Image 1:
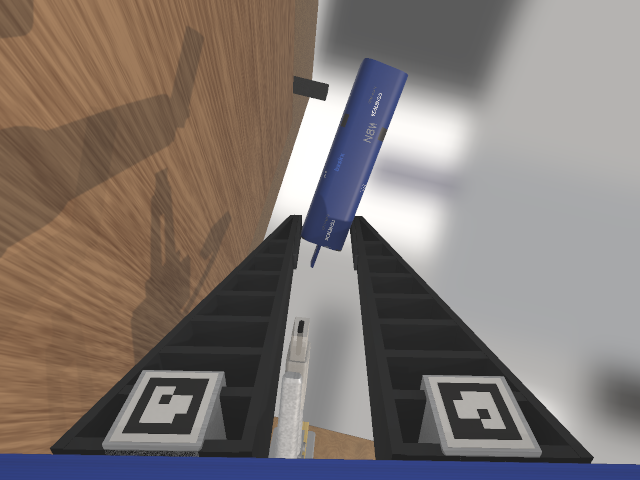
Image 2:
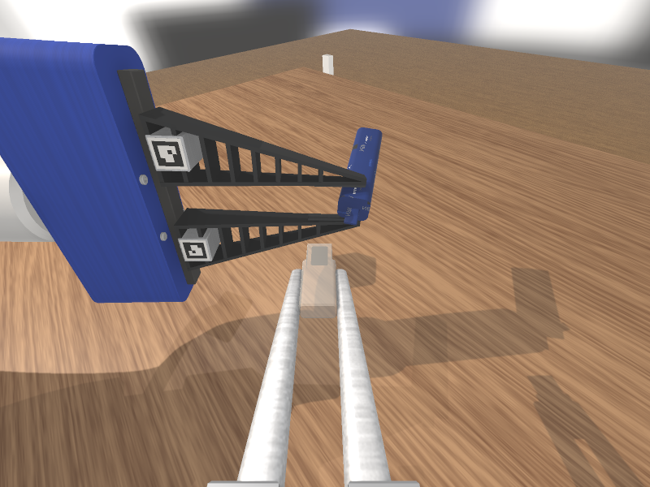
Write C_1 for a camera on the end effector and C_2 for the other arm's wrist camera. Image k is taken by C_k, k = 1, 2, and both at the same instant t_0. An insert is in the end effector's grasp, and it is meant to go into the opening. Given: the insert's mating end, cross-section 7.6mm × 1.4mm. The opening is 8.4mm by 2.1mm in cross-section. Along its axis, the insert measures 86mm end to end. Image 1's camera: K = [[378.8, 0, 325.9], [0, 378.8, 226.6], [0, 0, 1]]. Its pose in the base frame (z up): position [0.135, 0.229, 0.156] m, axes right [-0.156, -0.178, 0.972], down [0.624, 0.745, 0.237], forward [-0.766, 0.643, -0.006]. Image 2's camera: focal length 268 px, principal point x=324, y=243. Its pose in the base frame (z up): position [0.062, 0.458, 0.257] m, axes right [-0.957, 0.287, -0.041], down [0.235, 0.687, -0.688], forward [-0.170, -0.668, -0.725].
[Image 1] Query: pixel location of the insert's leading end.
x=311, y=265
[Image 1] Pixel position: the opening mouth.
x=300, y=326
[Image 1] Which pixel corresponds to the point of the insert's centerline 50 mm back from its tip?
x=351, y=156
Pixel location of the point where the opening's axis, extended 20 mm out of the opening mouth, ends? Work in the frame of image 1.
x=304, y=286
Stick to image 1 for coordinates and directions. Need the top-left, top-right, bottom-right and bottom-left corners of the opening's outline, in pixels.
x=299, y=320, x=304, y=320, x=302, y=333, x=297, y=332
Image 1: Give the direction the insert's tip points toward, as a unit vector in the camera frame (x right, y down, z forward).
[-0.34, 0.92, 0.18]
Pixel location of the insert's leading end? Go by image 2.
x=350, y=223
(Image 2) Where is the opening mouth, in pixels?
x=319, y=248
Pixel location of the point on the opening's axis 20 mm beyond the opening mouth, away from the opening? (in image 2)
x=320, y=225
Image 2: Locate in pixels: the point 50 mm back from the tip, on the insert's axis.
x=361, y=169
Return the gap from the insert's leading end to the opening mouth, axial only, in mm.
20.2 mm
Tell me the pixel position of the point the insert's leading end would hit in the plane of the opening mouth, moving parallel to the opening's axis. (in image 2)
x=352, y=246
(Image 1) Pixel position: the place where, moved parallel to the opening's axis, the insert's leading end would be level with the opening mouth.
x=308, y=303
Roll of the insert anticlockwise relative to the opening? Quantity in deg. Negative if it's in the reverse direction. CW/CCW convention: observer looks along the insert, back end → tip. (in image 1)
+3
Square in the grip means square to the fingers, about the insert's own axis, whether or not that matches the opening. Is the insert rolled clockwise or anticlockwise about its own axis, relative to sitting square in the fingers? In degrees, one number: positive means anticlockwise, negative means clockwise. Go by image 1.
+3
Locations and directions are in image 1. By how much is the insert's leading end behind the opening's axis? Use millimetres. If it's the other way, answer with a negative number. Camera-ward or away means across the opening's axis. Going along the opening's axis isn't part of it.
+17.1
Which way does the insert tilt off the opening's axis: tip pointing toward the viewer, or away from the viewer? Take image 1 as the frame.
toward
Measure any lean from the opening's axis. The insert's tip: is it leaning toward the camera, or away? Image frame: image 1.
toward
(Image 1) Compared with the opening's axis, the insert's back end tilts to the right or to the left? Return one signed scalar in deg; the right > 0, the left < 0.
+14
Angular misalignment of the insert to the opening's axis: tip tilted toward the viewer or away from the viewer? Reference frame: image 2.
away
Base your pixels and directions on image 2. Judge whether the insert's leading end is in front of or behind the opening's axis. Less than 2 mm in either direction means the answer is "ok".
ok
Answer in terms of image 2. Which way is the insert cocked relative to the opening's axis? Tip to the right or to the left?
left
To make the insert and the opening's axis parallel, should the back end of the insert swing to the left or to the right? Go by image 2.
left
